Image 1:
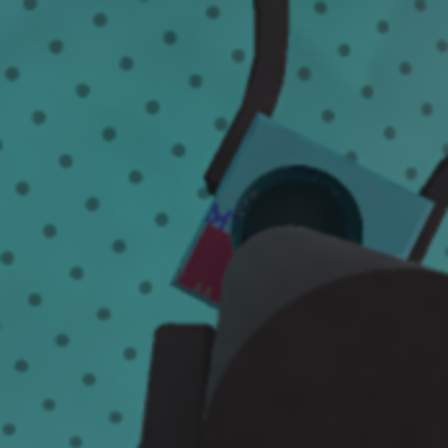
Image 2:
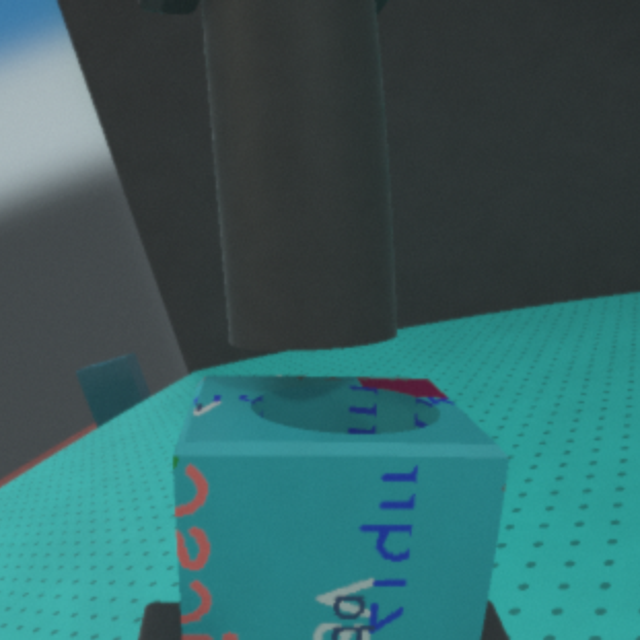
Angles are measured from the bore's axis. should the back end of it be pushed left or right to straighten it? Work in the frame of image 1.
left
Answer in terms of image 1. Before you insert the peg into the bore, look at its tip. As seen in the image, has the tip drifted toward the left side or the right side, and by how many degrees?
The left side, 4 degrees
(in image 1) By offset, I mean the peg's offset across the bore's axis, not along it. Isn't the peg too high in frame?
No
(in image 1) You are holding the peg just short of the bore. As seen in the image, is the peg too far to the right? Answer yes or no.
No
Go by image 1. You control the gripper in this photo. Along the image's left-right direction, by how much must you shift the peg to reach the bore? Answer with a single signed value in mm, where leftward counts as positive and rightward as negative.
-1 mm
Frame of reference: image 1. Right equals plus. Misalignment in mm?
-1 mm
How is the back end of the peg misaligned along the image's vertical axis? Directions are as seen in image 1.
Tilted down
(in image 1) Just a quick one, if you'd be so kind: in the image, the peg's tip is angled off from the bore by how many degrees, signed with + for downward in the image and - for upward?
-3°
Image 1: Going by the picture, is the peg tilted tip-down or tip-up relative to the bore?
tip-up
